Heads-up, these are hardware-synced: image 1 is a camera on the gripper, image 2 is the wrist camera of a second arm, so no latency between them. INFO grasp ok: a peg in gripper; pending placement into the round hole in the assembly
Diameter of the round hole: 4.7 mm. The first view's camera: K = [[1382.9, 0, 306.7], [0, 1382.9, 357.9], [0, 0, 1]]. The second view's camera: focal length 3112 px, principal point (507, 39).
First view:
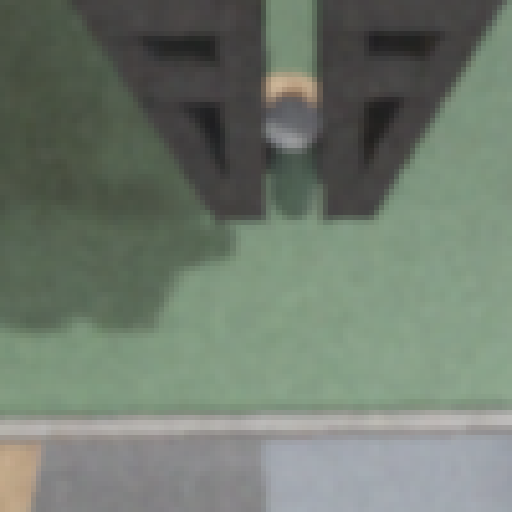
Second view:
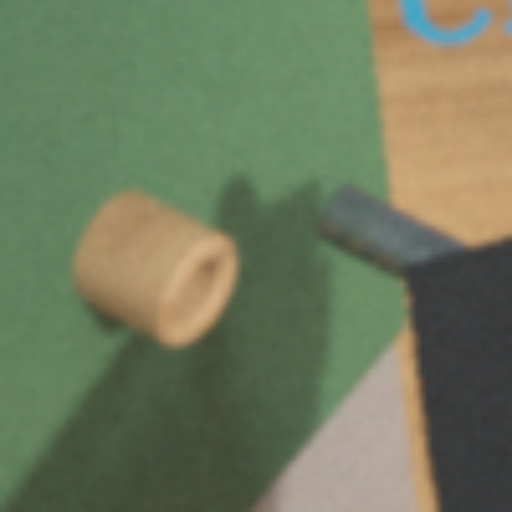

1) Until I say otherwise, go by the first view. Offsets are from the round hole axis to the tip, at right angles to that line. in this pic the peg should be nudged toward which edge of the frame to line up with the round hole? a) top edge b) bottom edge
a
